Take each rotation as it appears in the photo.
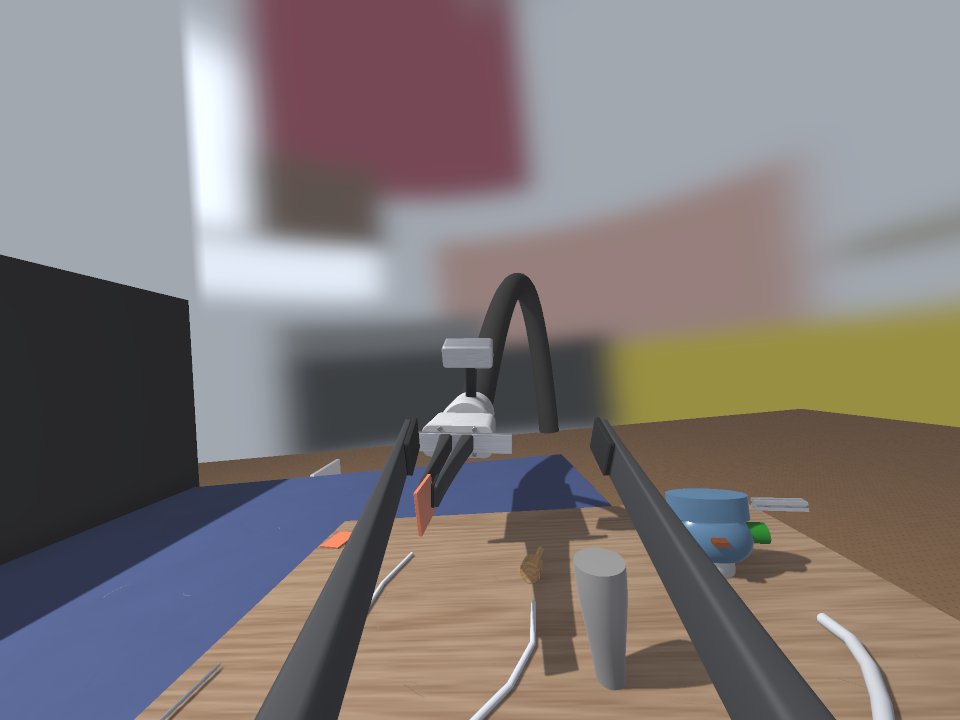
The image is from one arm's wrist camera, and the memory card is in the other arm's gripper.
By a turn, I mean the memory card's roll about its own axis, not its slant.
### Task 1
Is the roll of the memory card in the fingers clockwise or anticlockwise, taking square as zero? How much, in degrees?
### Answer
Anticlockwise, 7 degrees
